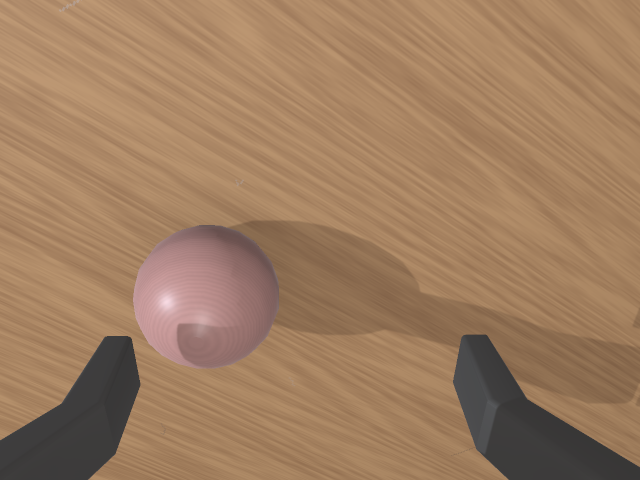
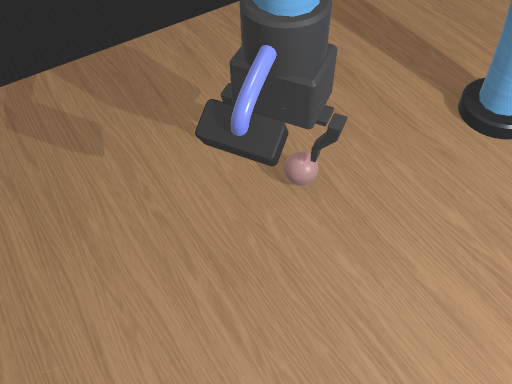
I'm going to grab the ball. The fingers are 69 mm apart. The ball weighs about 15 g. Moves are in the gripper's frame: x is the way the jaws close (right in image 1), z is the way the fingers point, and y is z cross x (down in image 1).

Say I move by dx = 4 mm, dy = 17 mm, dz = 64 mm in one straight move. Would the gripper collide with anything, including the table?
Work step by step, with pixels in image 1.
Path of the gripper's tip: (298, 361) to (311, 270)
Height above the table: 44 mm to -19 mm
After 12 mm, a finger hits the ball at (154, 337).
Answer: Yes
